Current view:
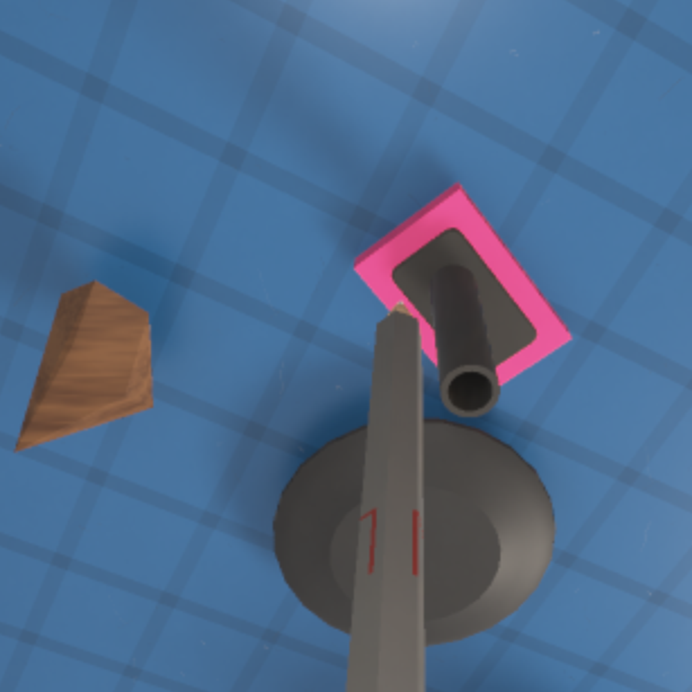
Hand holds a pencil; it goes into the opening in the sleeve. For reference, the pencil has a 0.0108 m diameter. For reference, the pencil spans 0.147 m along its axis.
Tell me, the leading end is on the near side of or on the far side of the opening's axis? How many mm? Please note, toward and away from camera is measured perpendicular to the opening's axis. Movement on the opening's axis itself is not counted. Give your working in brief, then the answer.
Leading end at [400, 302], opening at [470, 391]
Gap along the axis ≈ 7.0 mm
Pushed straight in, it lands at [399, 291]
Its miss has a component of 107.1 px to the near side
Scale that way ≈ 3.59 px/mm
Offset = 107.1 / 3.59 = 29.8 mm
Final answer: Near side, 29.8 mm
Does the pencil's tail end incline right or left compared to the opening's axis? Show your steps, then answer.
Leading end at [400, 302]
50 mm back along its center line: [396, 414]
If it were straight, that would be at [403, 406]
The difference has a component of 8.5 px left
At about 5.22 px/mm, that's 8.5 / 5.22 = 1.6 mm
Its tail end leans asin(1.6 / 50) = 2° that way, so its leading end points right
Final answer: Left
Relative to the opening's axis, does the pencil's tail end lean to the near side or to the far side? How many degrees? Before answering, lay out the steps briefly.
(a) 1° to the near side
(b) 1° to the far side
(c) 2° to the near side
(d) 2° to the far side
If it were straight, the pencil would be seen about 23° from end-on
It's seen about 25° from end-on
Its tail end leans 25 - 23 = 2° to the far side, so its leading end points to the near side
Final answer: d
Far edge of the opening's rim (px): [472, 411]
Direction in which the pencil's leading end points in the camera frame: [0.01, -0.52, 0.85]
